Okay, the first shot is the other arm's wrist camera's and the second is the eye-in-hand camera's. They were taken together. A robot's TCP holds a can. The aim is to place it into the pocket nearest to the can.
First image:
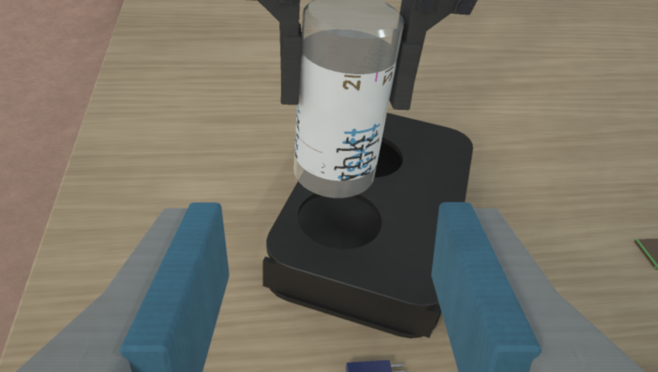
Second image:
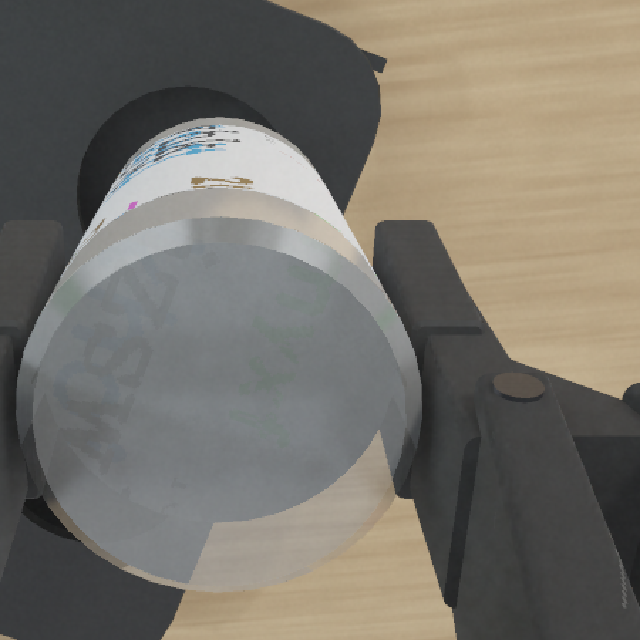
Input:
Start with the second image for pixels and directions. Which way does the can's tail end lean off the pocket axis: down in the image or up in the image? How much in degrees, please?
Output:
0.1° up

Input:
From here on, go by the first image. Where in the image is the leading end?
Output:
x=333, y=173

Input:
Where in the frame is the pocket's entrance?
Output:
x=339, y=217

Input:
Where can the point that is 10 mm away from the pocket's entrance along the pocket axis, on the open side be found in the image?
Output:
x=341, y=204

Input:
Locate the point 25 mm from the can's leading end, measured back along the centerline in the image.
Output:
x=338, y=133

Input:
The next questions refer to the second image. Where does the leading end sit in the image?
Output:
x=218, y=231

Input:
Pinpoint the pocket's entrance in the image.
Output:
x=187, y=200

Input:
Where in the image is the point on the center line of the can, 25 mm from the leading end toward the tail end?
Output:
x=218, y=267

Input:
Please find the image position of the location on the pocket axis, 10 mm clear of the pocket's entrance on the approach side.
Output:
x=186, y=209

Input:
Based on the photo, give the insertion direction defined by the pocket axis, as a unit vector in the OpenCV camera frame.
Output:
[0.00, -0.32, 0.95]

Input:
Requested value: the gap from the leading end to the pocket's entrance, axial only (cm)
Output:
3.20

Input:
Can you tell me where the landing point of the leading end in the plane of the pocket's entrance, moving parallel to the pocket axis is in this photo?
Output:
x=218, y=197

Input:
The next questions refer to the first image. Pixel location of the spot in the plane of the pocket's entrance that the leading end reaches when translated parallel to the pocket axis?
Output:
x=328, y=218
